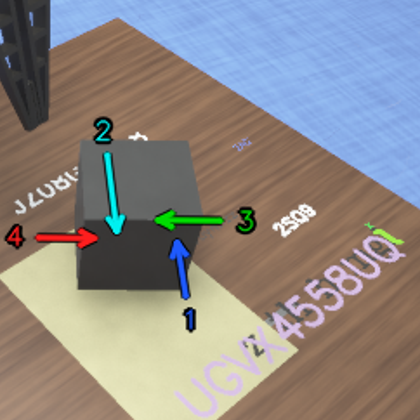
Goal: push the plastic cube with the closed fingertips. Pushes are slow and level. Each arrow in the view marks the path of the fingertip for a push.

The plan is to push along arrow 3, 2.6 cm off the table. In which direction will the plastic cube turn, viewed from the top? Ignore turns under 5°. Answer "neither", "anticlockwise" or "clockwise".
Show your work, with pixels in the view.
The push goes from (220, 220) to (158, 220).
In the view, it goes mostly left.
The center of mass is at (131, 216).
The push's line passes through the center of mass.
Pushing left, through the center of mass, slides it with almost no turn.
Answer: neither
